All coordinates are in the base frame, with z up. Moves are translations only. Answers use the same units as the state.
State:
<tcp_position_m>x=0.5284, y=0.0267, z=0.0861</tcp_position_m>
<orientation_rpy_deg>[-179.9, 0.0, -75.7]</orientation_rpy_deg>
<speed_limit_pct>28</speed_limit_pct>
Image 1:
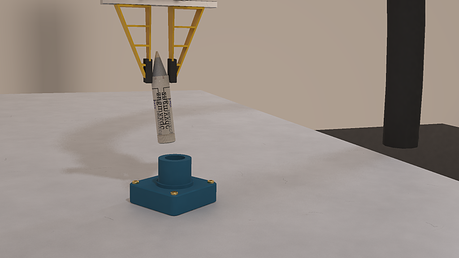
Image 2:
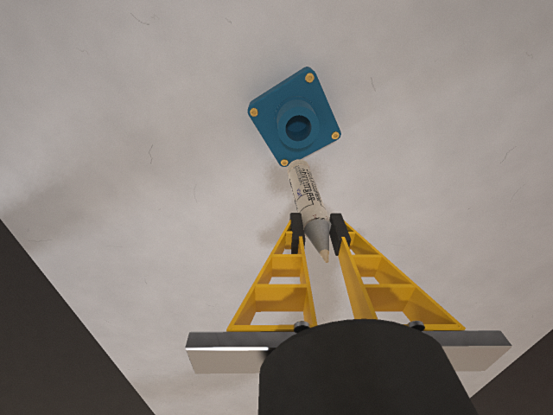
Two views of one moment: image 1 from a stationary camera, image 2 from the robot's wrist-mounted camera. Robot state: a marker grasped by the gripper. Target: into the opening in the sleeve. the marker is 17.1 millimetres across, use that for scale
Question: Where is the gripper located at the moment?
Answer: x=0.5284, y=0.0267, z=0.0861
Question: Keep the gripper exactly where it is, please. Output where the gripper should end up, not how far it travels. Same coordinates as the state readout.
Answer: x=0.5284, y=0.0267, z=0.0861
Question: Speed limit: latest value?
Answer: 28%
